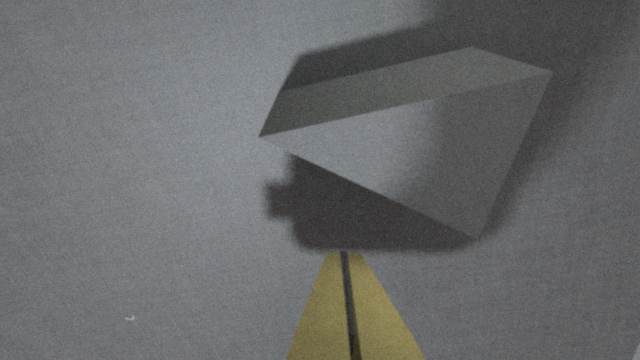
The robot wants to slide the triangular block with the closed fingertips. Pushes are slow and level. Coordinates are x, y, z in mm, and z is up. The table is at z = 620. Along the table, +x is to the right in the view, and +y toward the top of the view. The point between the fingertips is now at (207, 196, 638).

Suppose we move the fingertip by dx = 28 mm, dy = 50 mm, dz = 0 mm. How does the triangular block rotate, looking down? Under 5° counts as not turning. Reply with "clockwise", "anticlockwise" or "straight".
anticlockwise

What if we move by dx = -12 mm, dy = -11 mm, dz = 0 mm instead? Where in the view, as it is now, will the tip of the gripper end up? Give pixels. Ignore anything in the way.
(312, 285)
